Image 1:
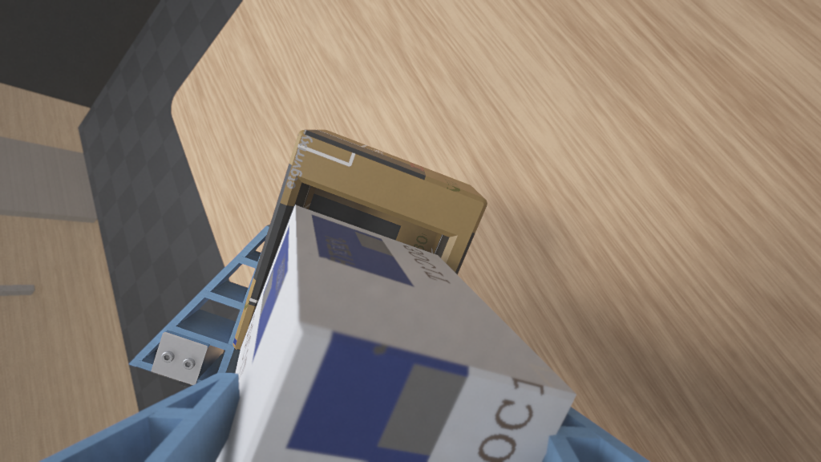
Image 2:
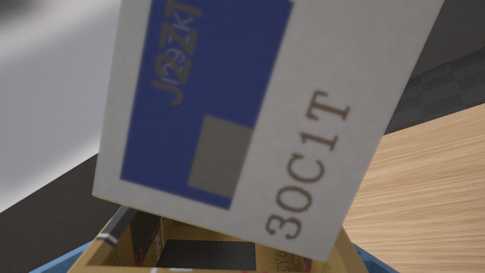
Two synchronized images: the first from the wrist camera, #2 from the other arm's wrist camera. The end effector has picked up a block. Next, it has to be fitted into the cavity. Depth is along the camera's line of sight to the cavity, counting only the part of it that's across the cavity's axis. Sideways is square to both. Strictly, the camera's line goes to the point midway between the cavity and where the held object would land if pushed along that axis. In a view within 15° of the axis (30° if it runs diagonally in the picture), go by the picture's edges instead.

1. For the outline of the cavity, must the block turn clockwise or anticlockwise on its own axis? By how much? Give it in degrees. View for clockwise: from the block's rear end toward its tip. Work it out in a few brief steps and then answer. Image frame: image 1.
Across its tip, its midline runs from (270, 278) to (406, 317)
Matched to the cavity, that would run from (269, 281) to (407, 315)
So it's rolled about 3° clockwise
Final answer: Anticlockwise, 3°
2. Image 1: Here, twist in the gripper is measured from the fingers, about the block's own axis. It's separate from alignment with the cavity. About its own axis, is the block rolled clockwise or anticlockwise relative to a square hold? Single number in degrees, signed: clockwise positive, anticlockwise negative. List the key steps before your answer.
Across its tip, its midline runs from (270, 278) to (406, 317)
Square in the fingers, that would run from (266, 303) to (411, 294)
So it's rolled about 21° clockwise
Final answer: 21
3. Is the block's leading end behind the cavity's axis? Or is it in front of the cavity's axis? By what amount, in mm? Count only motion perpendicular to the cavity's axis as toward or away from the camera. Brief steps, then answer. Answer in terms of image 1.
Image 1: tip at (342, 299), cavity at (350, 281)
Image 2: tip at (223, 181), cavity at (225, 198)
Let g be the gap along the axis, d the offset away from image 1's camera, and s the offset to the right in image 1
s ≈ -0.3 mm
In image 1 it looks 6.4 mm out along the axis: 0.37 g + 0.93 d = 6.4
In image 2 it looks 4.9 mm out along the axis: 0.85 g - 0.53 d - 0.06 s = 4.9
Solving: g = 8.0 mm, d = 3.7 mm
Final answer: Behind, 3.7 mm
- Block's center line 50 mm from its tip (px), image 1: (365, 389)
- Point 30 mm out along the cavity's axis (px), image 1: (335, 318)
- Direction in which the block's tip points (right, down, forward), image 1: [-0.25, -0.26, 0.93]
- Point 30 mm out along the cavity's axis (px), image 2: (226, 107)
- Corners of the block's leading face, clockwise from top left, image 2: (98, 197), (172, 138), (289, 172), (318, 260)
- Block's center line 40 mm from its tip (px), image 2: (263, 47)
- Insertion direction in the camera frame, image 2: [-0.02, 0.95, 0.31]
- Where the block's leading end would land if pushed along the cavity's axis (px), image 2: (223, 204)
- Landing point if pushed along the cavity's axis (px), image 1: (345, 290)
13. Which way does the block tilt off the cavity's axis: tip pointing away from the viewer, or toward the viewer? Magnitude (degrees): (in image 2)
Toward, 2°
